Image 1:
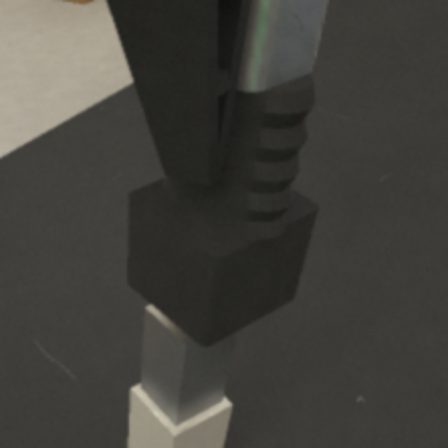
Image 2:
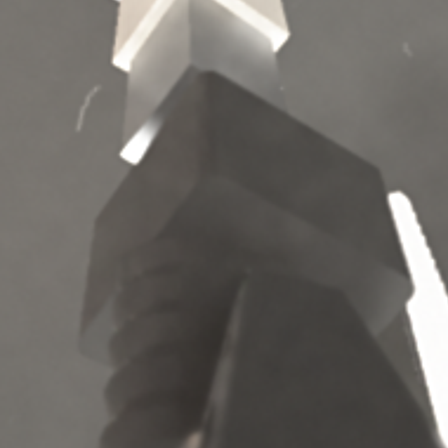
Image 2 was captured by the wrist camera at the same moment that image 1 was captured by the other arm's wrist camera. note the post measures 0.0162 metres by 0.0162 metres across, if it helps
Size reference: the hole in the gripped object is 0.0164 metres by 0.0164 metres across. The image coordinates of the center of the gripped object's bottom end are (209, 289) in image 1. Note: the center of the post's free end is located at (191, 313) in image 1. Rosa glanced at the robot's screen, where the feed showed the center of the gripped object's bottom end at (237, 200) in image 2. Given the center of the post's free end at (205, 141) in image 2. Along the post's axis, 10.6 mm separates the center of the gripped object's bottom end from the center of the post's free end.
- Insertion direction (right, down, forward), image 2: [-0.09, -0.57, 0.81]
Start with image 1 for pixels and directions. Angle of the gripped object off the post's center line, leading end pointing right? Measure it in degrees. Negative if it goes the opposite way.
+1
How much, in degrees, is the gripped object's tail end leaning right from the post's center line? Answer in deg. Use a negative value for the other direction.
-1
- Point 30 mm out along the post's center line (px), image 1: (206, 205)
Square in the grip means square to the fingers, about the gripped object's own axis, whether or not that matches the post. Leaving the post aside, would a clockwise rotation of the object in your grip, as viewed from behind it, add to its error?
Yes
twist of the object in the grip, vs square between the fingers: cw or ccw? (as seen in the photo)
cw
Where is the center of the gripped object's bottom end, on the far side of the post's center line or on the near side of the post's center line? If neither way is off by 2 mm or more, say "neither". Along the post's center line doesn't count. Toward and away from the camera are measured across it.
Near side
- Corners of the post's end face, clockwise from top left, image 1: (145, 307), (196, 284), (239, 319), (186, 345)
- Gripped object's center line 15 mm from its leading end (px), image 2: (242, 272)
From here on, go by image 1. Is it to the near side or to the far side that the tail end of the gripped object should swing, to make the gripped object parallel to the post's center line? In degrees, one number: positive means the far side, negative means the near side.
+1
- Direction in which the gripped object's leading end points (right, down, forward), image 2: [-0.08, -0.59, 0.80]
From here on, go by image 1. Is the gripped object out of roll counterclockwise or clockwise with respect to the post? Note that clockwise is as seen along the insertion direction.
Counterclockwise
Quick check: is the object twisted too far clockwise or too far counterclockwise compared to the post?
counterclockwise
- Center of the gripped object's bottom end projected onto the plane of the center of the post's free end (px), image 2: (233, 159)
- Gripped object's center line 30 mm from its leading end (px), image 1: (225, 169)
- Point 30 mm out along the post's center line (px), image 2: (213, 274)
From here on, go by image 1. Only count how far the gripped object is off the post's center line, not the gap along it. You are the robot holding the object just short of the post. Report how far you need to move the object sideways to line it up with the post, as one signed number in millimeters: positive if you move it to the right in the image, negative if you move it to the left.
-3 mm
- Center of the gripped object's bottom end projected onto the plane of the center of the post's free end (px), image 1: (203, 324)
